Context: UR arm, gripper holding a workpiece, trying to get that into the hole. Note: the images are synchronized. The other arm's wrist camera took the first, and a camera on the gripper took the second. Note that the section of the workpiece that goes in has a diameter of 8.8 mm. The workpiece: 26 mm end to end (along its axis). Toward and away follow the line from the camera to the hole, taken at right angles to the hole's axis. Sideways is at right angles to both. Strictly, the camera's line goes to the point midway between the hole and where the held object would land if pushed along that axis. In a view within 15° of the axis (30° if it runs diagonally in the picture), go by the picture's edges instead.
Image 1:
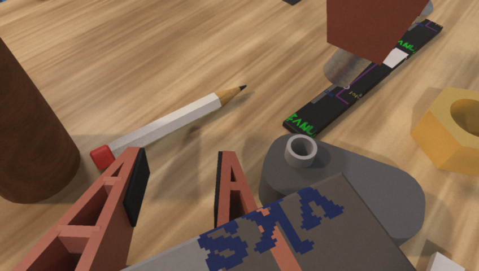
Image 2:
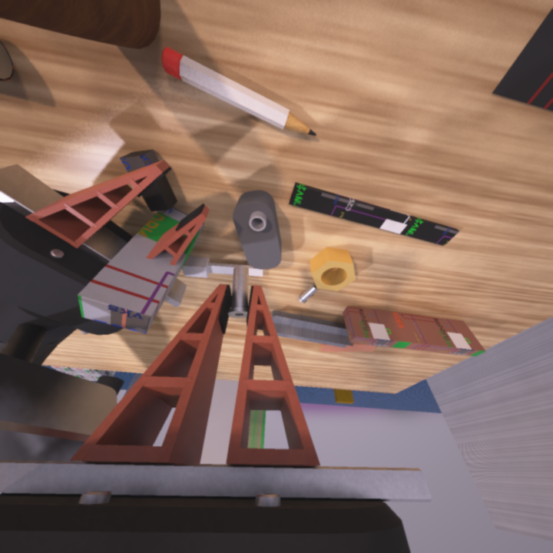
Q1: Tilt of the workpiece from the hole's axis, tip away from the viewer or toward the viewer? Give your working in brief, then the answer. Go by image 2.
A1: If it were straight, the workpiece would be seen about 45° from end-on
It's seen about 61° from end-on
Its back end leans 61 - 45 = 16° away from the viewer, so its tip points toward the viewer
Final answer: toward
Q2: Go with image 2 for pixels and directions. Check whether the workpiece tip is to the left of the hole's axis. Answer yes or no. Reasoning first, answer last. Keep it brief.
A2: Tip at [241, 269], hole at [257, 223]
Gap along the axis ≈ 44.8 mm
Pushed straight in, it lands at [250, 228]
Its miss has a component of 5.5 px to the left
Scale that way ≈ 1.39 px/mm
Offset = 5.5 / 1.39 = 4.0 mm
Final answer: yes
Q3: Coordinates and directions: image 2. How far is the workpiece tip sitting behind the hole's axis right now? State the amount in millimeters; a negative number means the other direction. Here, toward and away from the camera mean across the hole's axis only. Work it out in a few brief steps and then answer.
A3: Image 2: tip at [241, 269], hole at [257, 223]
Image 1: tip at [337, 74], hole at [302, 146]
Let g be the gap along the axis, d the offset away from image 2's camera, and s the offset to the right in image 2
s ≈ -4.0 mm
In image 2 it looks 27.3 mm out along the axis: 0.51 g + 0.86 d + 0.02 s = 27.3
In image 1 it looks 22.1 mm out along the axis: 0.6 g - 0.36 d + 0.72 s = 22.1
Solving: g = 44.8 mm, d = 5.3 mm
Final answer: +5.3
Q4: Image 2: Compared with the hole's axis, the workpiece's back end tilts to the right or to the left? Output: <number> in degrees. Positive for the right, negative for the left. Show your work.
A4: Tip at [241, 269]
20 mm back along its center line: [239, 302]
If it were straight, that would be at [235, 296]
The difference has a component of 5.9 px to the right
At about 1.95 px/mm, that's 5.9 / 1.95 = 3.0 mm
Its back end leans asin(3.0 / 20) = 9° that way, so its tip points to the left
Final answer: +9
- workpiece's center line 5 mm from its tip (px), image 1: [347, 62]
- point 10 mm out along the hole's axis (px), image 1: [307, 131]
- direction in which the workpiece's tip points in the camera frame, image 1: [-0.32, 0.48, 0.82]
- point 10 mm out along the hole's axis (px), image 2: [256, 231]
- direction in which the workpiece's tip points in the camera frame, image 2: [-0.04, -0.89, 0.46]
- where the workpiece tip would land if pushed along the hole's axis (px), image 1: [305, 160]
